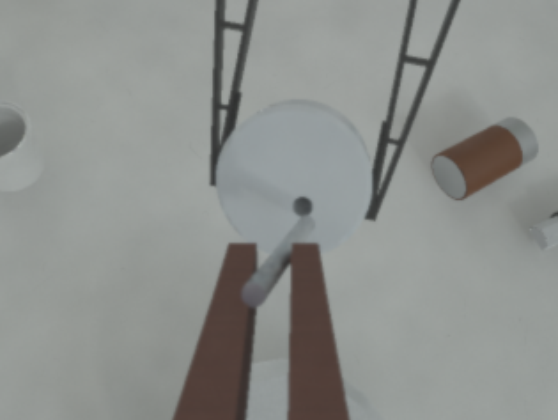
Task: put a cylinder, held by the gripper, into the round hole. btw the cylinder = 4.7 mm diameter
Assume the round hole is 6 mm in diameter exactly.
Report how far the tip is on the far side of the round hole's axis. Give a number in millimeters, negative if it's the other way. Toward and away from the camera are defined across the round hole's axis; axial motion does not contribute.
+2
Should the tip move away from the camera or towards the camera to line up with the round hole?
Towards
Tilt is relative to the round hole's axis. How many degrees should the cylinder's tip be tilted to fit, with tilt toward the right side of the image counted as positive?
-7°
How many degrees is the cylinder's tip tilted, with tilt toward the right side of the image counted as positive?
7°
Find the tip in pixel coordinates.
(306, 223)
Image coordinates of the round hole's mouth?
(302, 206)
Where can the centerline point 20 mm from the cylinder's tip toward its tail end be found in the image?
(289, 247)
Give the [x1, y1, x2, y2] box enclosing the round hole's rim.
[292, 196, 313, 216]
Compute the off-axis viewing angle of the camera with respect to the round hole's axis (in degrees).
17 deg
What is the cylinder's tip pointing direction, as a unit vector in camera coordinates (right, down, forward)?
[0.23, -0.07, 0.97]
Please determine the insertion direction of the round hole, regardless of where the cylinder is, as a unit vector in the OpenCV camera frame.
[0.11, -0.11, 0.99]
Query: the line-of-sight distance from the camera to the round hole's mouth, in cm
15.8 cm
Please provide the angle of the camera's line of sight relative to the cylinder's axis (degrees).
20 deg
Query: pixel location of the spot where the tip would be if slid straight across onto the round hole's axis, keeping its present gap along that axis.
(300, 214)
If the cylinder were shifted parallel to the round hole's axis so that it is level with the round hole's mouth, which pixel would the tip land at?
(309, 215)
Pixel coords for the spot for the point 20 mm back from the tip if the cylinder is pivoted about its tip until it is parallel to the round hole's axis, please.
(299, 250)
